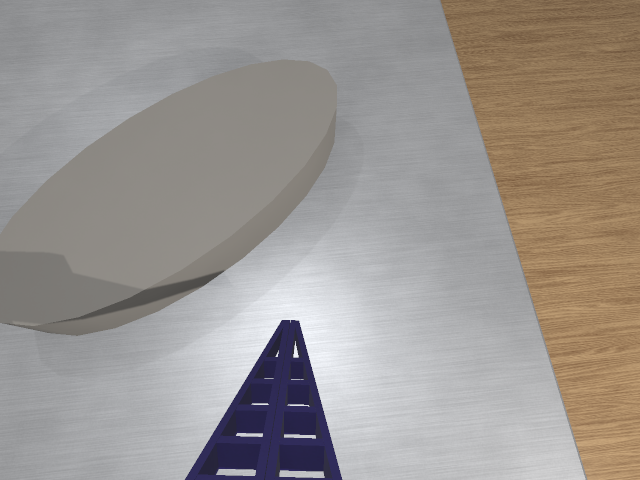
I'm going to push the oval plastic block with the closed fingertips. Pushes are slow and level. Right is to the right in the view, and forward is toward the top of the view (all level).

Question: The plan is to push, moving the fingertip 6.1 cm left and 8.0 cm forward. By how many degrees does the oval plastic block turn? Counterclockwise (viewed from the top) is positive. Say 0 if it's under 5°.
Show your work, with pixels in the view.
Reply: The push goes from (290, 326) to (175, 169).
In the view, it goes mostly up.
The center of mass is at (186, 189). Projected to the push's height, it's at (180, 179).
The push's line passes through the center of mass.
Pushing up, through the center of mass, slides it with almost no turn.
Answer: 0

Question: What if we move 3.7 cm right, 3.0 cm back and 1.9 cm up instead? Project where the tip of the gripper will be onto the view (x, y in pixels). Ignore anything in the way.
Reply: (384, 401)
